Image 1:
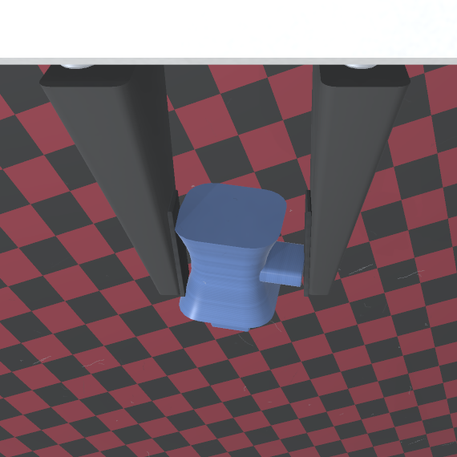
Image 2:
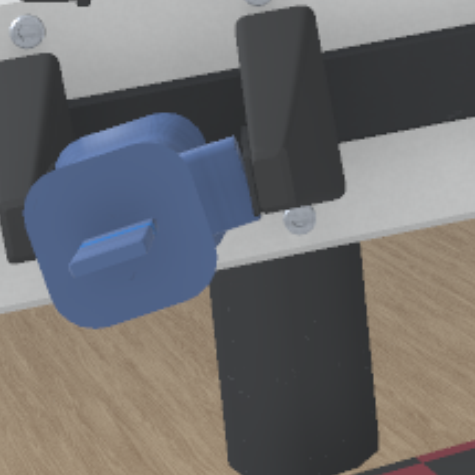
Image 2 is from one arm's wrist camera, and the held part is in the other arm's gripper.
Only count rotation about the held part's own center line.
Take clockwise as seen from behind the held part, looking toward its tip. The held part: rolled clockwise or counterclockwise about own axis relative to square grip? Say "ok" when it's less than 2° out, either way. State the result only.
clockwise
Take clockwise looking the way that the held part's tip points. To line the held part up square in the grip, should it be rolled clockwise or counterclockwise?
counterclockwise
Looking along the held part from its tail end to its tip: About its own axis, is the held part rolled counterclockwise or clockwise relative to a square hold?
clockwise
